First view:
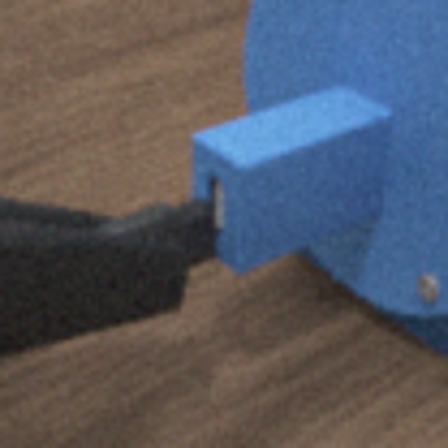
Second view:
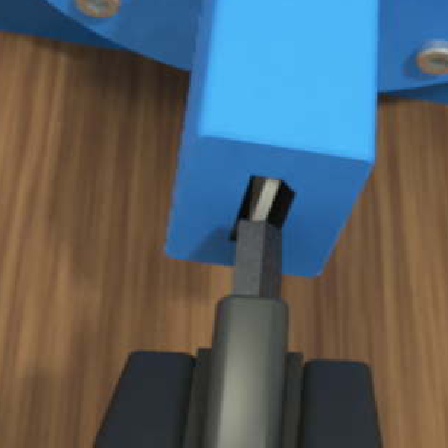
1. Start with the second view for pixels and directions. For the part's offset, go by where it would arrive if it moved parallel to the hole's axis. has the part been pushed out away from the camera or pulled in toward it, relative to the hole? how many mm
pushed out away from the camera, 4.7 mm
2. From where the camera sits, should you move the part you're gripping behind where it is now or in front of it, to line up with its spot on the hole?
In front
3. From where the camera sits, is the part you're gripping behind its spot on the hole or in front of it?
Behind
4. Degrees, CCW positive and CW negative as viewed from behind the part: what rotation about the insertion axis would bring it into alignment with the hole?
-11°
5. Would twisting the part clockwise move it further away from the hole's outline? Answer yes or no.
No
